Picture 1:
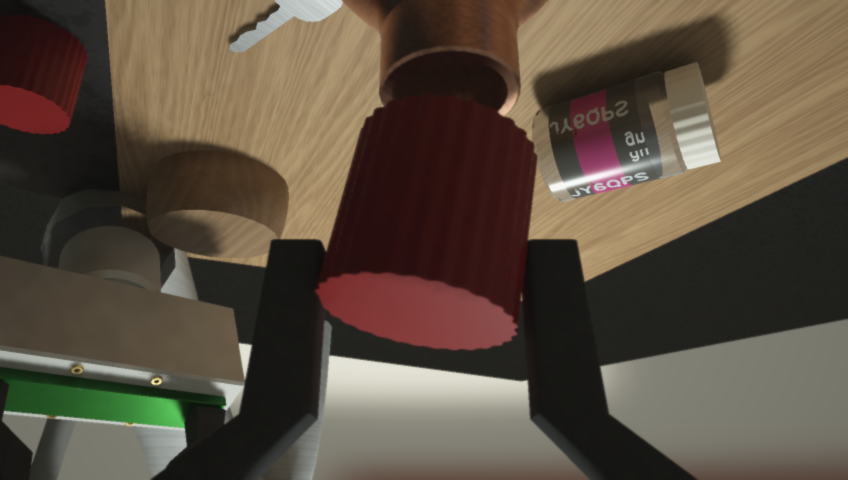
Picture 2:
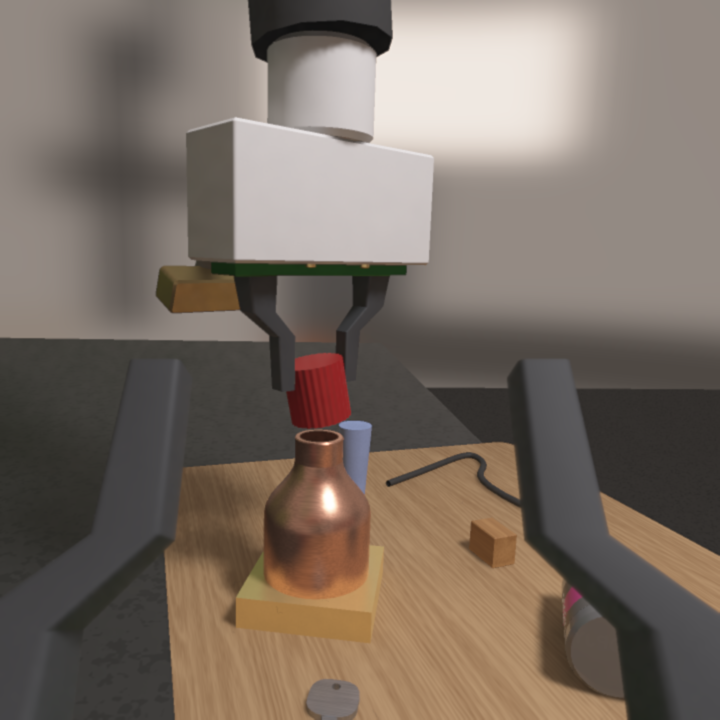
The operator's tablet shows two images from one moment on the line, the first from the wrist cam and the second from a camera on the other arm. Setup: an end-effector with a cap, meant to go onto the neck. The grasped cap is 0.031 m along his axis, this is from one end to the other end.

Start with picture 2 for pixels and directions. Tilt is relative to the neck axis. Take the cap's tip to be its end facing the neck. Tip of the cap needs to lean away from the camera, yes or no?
No
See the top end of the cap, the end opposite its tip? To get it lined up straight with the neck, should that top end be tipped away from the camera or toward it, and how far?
Away from the camera, 4 degrees.
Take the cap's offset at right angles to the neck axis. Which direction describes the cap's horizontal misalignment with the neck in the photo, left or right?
Right
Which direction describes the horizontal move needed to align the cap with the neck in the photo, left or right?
Left
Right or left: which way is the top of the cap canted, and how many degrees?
Left, 10 degrees
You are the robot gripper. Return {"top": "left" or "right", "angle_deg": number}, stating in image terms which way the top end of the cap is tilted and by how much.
{"top": "left", "angle_deg": 10}
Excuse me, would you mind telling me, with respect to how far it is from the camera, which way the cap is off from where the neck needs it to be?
Too near the camera
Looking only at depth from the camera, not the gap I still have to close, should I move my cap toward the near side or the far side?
Toward the far side.
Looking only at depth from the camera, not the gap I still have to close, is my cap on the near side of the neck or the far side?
It's on the near side.
